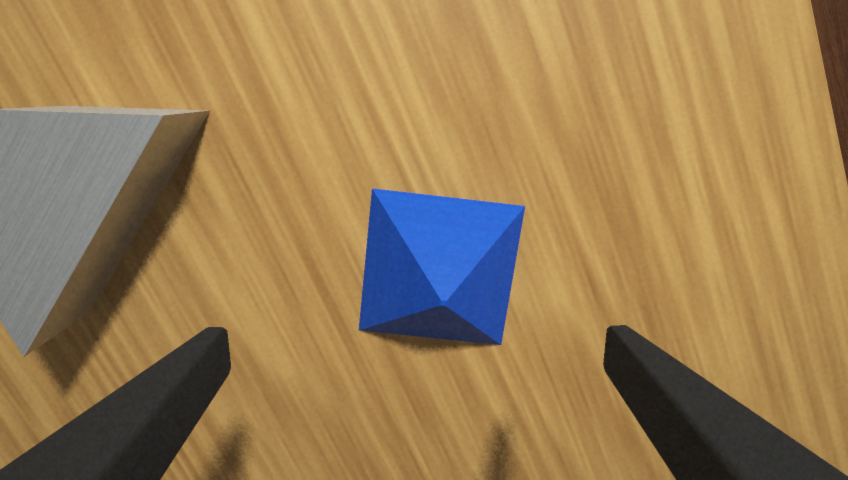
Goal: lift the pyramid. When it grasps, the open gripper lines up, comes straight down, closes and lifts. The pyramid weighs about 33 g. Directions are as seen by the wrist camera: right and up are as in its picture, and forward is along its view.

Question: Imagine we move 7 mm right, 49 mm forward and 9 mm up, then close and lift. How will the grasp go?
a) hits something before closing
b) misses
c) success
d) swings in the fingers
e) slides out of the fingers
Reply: e
